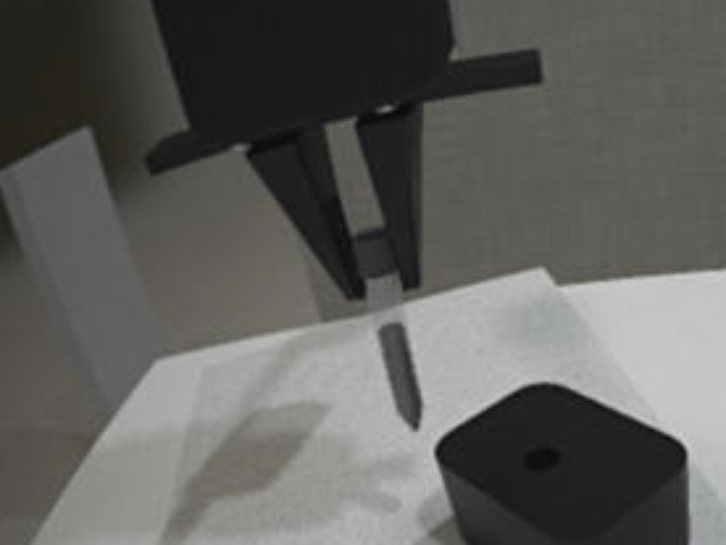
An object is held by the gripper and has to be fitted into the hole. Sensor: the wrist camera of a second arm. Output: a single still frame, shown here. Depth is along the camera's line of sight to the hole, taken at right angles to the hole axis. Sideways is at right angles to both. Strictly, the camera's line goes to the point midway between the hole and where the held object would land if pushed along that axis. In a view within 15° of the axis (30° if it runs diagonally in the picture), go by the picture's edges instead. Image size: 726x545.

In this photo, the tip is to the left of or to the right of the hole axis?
Left
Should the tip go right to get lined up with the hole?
Yes
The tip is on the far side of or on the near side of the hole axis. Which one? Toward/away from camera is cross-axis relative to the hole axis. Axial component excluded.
Far side
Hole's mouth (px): (540, 458)
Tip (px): (415, 431)
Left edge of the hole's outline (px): (522, 463)
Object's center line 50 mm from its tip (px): (381, 284)
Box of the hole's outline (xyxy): [522, 446, 559, 470]
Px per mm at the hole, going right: 3.4
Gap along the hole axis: 6 mm
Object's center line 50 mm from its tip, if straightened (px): (374, 285)
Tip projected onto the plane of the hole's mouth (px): (420, 446)
